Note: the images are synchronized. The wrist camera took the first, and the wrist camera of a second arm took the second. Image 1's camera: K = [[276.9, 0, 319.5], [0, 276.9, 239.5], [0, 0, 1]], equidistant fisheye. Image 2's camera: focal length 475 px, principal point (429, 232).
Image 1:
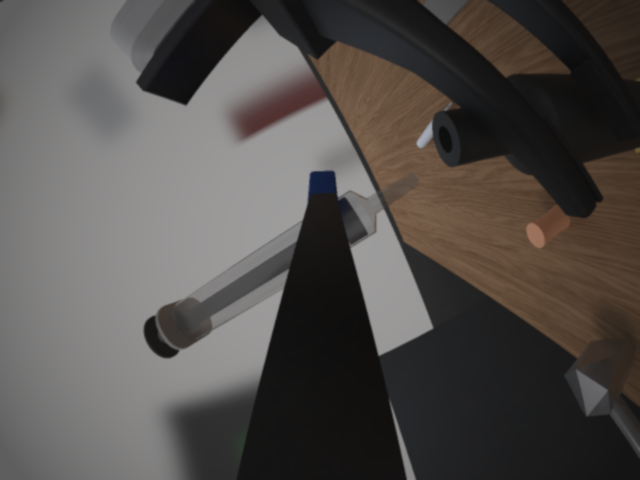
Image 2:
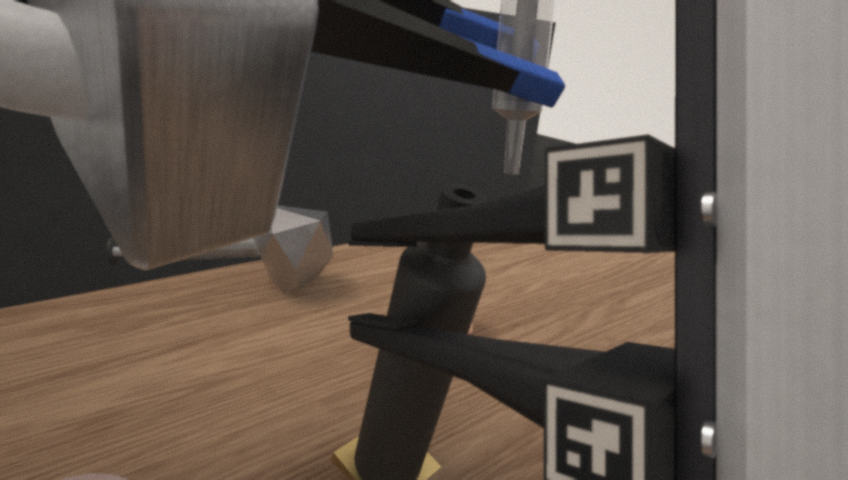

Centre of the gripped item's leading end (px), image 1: (415, 178)
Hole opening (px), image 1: (445, 139)
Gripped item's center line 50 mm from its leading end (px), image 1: (277, 264)
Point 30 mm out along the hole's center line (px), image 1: (311, 173)
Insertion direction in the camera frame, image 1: [0.96, -0.27, -0.07]
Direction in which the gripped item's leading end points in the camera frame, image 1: [0.84, -0.53, -0.11]
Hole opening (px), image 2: (464, 193)
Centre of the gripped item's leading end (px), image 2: (511, 173)
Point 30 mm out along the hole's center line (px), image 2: (496, 81)
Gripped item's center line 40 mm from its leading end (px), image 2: (524, 34)
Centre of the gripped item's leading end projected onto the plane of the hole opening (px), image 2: (510, 175)
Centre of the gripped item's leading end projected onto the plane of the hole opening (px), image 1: (417, 178)

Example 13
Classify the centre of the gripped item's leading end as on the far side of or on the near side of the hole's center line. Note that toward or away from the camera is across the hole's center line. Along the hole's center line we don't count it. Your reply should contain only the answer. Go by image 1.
Far side

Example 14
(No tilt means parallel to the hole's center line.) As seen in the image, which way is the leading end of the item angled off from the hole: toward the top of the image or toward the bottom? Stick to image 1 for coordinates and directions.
top

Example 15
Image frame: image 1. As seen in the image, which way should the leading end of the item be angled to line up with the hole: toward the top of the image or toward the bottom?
bottom
